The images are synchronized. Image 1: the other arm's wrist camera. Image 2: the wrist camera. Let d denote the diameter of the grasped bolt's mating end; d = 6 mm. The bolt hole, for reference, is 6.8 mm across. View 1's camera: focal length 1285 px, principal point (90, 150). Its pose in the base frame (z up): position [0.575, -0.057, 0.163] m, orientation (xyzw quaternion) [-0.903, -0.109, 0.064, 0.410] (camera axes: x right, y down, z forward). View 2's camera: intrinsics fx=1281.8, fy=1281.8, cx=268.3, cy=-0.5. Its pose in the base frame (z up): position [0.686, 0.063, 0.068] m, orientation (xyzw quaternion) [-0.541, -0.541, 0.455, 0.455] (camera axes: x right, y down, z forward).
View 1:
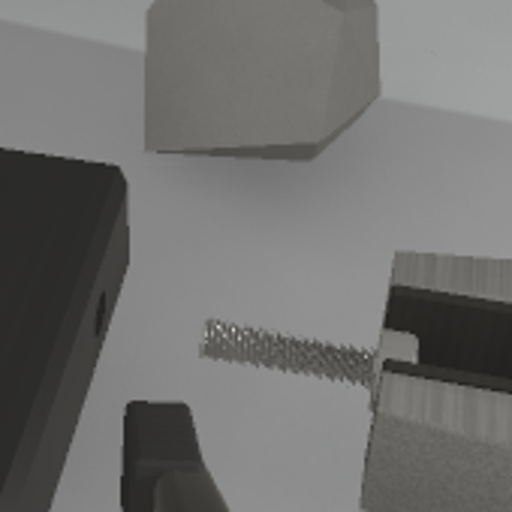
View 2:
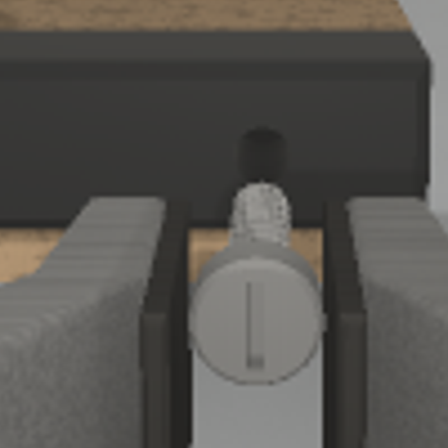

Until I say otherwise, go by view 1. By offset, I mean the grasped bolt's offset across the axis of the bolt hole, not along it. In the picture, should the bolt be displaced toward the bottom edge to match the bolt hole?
No
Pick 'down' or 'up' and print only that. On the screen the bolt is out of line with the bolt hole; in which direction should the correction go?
up
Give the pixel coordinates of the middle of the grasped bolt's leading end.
(203, 337)
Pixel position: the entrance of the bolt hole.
(100, 313)
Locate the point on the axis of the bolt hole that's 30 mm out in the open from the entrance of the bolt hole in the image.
(310, 350)
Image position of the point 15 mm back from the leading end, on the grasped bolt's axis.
(310, 357)
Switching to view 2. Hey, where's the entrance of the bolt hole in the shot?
(262, 155)
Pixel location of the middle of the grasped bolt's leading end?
(260, 208)
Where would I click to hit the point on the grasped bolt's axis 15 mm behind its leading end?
(258, 262)
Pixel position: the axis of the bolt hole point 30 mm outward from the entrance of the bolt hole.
(260, 249)
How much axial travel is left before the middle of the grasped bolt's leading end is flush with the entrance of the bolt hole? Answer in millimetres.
15 mm
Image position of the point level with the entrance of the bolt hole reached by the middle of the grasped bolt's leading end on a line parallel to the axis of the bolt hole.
(261, 165)
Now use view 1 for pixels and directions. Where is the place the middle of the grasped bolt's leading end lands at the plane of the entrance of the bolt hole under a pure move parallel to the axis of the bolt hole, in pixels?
(100, 319)
